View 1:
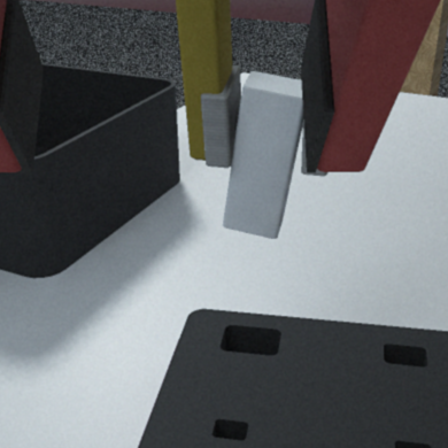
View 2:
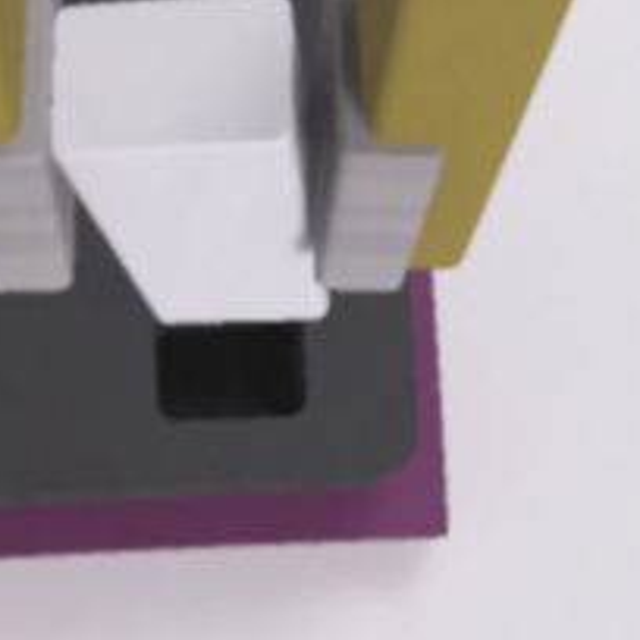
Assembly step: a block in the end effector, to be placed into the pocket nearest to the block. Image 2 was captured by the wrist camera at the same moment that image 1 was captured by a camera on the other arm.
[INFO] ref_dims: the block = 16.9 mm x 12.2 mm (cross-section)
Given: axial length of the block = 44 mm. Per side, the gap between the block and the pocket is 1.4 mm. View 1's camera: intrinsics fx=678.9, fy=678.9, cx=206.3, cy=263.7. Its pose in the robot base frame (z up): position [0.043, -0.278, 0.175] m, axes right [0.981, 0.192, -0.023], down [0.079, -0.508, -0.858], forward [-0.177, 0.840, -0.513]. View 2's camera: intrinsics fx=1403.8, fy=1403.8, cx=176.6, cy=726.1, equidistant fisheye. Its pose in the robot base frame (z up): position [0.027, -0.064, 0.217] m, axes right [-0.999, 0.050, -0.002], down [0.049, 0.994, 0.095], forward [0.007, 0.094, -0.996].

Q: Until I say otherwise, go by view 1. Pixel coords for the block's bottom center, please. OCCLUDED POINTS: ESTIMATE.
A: (252, 223)

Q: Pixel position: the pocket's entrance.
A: (250, 339)

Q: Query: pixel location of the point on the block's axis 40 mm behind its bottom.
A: (275, 100)

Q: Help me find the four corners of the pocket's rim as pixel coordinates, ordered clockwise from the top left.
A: (226, 324), (282, 329), (277, 356), (218, 350)

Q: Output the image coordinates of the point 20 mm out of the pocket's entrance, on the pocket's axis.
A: (251, 290)

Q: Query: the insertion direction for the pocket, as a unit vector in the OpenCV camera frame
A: [0.02, 0.86, 0.51]

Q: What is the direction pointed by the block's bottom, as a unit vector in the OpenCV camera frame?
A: [-0.11, 0.79, 0.60]

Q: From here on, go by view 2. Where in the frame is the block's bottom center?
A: (240, 262)

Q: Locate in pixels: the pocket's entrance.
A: (230, 362)

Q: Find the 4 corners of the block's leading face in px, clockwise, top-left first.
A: (156, 209), (325, 202), (327, 319), (155, 324)

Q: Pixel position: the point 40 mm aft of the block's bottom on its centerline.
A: (178, 97)

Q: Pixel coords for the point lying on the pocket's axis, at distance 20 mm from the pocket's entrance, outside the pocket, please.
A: (236, 334)

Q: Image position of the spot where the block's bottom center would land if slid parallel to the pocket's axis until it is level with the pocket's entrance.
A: (225, 343)

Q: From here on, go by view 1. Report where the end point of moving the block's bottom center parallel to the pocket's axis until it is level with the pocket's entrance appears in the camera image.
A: (251, 344)

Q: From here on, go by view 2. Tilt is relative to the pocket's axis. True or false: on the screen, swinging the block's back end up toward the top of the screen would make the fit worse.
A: True

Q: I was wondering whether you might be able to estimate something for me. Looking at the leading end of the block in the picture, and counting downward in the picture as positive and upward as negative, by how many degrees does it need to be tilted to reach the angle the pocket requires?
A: -4°

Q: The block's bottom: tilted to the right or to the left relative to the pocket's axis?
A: Right

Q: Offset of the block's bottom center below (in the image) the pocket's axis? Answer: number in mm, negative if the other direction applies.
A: -3

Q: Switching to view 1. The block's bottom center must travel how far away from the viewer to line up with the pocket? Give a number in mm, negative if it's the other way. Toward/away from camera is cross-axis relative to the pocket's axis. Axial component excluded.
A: 3
